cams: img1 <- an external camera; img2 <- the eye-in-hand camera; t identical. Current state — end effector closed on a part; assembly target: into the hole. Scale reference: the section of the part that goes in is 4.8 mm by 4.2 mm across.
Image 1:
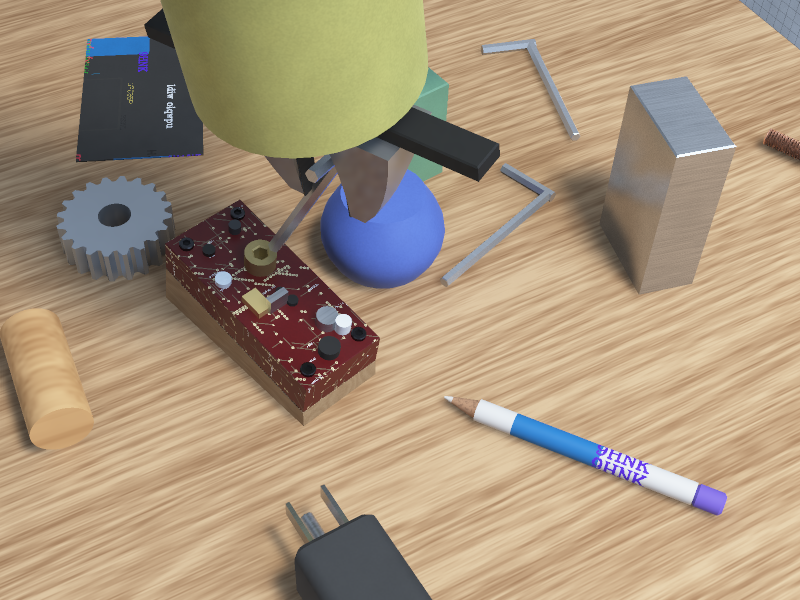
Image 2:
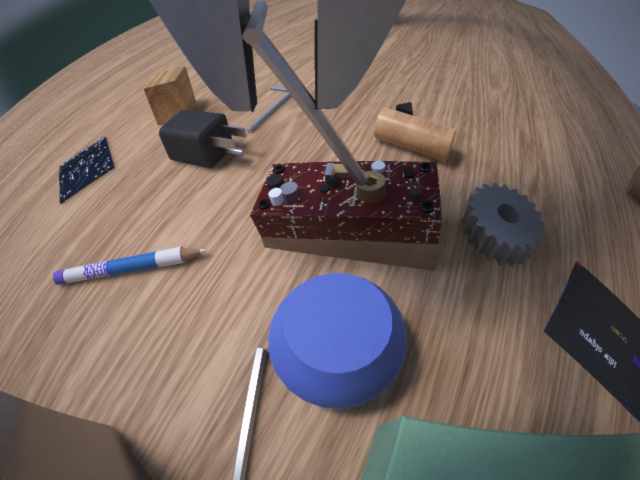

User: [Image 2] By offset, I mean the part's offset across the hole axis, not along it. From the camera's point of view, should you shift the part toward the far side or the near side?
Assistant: The far side
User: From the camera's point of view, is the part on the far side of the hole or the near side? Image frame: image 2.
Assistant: The near side
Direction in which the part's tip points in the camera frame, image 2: [0.48, 0.42, 0.77]
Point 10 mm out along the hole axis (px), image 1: (261, 235)
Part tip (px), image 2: (362, 181)
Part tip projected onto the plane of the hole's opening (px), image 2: (363, 186)
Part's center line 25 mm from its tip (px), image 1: (301, 210)
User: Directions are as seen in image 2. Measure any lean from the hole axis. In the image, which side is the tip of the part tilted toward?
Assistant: Right
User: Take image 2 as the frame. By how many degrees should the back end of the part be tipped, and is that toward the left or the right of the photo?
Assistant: 17°, toward the right.
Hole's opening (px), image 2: (370, 180)
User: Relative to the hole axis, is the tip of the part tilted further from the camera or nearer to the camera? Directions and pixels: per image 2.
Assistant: Further
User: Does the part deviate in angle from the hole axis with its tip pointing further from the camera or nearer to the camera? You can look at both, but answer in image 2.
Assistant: Further
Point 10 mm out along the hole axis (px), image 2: (368, 160)
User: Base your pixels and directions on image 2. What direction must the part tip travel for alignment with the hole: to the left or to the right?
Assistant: Right
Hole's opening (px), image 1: (260, 252)
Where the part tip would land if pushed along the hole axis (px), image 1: (273, 251)
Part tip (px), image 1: (273, 247)
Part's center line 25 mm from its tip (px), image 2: (332, 138)
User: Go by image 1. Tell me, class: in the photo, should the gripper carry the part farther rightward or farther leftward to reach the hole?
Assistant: It should carry it farther leftward.
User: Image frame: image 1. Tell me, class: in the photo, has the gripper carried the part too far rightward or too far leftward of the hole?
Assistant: It has carried it too far rightward.
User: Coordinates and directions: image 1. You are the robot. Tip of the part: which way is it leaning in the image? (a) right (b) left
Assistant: b
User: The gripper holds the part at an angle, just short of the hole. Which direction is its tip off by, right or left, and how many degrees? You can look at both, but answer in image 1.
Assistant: Left, 19 degrees
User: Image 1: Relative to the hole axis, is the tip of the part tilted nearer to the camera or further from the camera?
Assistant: Further
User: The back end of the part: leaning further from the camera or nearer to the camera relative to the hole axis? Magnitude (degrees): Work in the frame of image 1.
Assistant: 4° nearer
